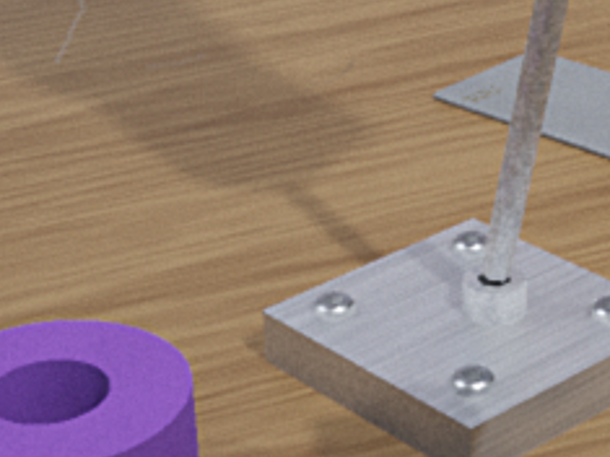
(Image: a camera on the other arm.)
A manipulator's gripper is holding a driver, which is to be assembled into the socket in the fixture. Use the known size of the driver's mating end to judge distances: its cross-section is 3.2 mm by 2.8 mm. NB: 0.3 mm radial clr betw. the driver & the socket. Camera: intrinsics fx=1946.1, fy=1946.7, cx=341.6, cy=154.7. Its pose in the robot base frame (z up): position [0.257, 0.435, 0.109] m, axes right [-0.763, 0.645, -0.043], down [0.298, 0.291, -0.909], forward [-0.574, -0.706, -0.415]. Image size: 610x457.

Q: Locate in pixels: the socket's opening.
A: x=494, y=278
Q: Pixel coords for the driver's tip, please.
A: x=495, y=273
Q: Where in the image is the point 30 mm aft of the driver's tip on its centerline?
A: x=544, y=33
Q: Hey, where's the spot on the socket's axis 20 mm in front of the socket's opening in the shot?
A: x=491, y=105
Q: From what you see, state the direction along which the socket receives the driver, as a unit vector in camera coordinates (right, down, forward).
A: [0.04, 0.91, 0.41]
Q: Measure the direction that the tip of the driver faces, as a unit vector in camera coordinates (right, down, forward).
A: [-0.12, 0.81, 0.57]
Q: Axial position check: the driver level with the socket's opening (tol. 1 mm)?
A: Yes
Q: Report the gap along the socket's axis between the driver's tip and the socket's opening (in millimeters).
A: 0.5 mm
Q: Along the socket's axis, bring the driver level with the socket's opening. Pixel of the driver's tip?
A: x=495, y=277
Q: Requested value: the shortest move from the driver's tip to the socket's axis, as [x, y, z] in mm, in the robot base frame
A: [0.2, 0.0, 0.0]
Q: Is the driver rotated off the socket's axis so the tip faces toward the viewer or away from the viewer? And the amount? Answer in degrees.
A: Away, 10°
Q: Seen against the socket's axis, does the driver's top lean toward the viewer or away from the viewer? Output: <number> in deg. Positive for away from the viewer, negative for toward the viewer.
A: -10
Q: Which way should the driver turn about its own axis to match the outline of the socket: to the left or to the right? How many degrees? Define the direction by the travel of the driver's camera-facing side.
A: Hard to tell from this view: somewhere between 38° left and 1° right. I'd look again from closer, or from another side.
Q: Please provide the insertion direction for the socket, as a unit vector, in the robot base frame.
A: [0.00, 0.00, -1.00]
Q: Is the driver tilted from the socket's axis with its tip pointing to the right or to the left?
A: Left
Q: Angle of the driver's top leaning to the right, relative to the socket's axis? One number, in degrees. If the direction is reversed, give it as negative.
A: 10
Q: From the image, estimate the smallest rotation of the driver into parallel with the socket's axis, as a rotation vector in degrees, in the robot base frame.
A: [14, 0, 0]
